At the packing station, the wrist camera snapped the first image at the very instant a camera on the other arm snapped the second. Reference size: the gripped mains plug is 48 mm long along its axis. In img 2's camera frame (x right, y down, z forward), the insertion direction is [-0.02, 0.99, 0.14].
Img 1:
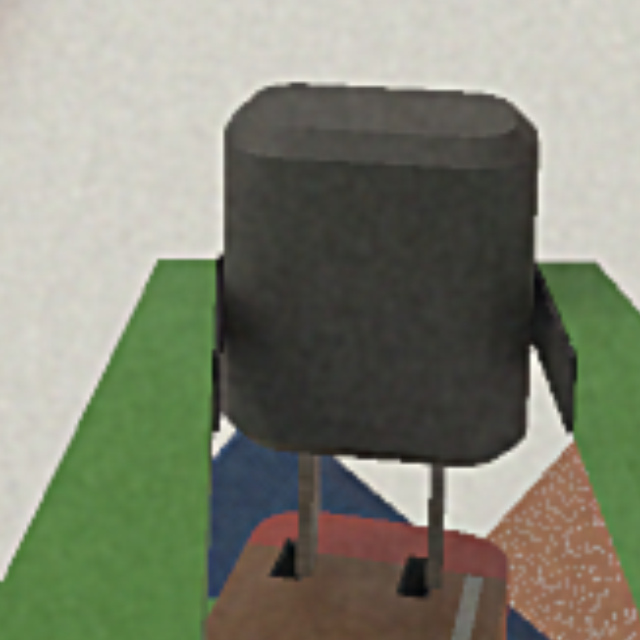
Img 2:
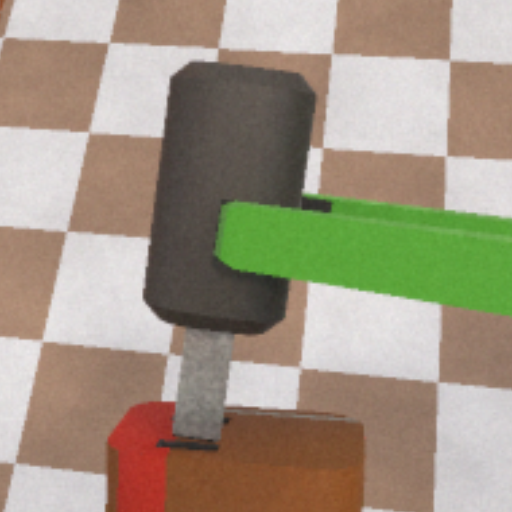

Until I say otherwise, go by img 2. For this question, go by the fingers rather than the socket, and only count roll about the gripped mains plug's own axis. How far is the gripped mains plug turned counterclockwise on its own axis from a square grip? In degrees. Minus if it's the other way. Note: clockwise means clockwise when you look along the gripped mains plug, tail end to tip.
-8.6

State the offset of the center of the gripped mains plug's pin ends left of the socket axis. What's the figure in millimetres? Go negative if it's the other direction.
-0.3

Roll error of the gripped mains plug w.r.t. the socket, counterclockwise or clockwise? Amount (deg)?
6.1° counterclockwise

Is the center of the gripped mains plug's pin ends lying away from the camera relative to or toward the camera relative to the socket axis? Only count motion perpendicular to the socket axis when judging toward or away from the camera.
away

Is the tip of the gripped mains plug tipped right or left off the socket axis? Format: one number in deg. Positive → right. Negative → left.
-5.6

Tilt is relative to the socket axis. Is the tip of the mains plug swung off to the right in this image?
No.
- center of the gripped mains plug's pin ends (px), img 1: (371, 566)
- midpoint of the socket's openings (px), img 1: (354, 567)
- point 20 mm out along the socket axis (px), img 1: (358, 374)
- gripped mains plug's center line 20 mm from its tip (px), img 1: (375, 381)
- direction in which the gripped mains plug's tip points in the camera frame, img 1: [0.00, 0.98, 0.19]
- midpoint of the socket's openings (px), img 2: (194, 431)
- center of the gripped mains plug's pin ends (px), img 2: (196, 425)
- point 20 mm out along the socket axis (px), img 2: (199, 285)
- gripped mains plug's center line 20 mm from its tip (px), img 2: (216, 281)
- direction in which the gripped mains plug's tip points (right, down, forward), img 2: [-0.12, 0.98, 0.14]
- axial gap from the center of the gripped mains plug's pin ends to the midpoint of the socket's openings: 0.4 mm
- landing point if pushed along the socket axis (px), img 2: (196, 428)
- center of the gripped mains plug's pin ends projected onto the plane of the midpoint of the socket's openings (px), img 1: (370, 570)

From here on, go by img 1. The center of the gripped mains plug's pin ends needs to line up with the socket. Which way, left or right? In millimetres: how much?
1.6 mm left

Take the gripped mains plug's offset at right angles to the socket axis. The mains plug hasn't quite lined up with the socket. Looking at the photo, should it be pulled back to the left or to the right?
It should be pulled back to the left.
